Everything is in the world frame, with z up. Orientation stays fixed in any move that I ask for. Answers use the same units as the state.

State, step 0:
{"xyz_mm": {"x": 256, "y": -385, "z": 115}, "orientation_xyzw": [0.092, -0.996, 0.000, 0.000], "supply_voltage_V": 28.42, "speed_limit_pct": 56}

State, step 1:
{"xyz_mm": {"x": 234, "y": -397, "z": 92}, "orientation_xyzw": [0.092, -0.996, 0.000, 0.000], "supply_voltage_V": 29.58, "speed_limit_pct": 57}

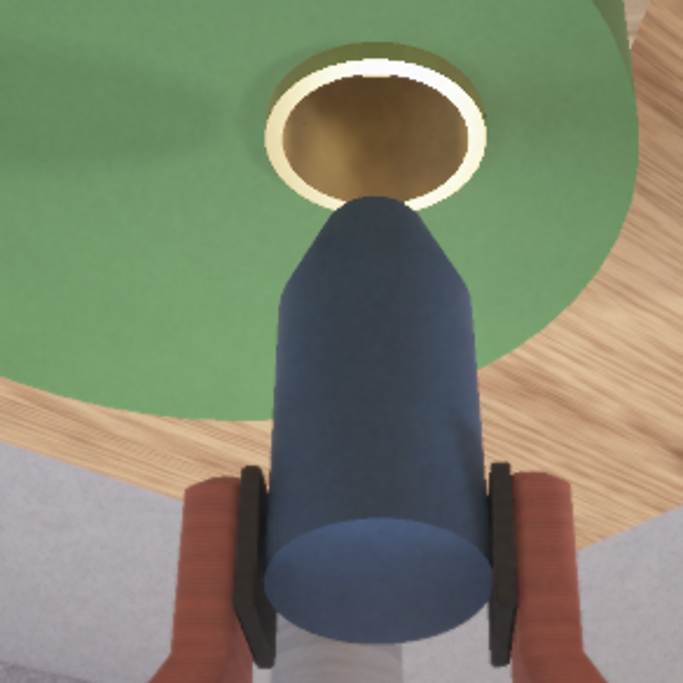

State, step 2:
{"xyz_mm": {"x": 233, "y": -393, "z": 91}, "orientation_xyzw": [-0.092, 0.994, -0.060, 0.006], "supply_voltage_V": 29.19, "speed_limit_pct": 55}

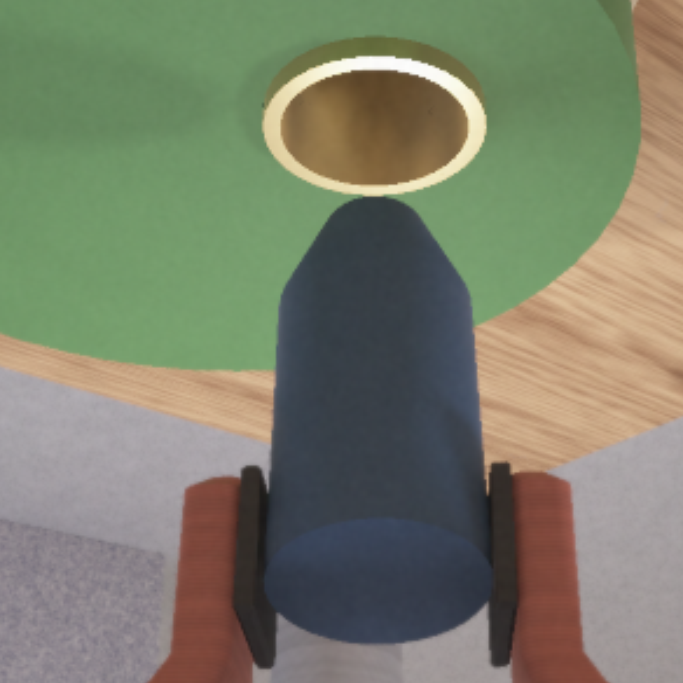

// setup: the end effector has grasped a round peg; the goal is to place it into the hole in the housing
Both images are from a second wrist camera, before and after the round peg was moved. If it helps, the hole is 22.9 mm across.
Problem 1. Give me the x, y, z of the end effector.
{"x": 233, "y": -393, "z": 91}
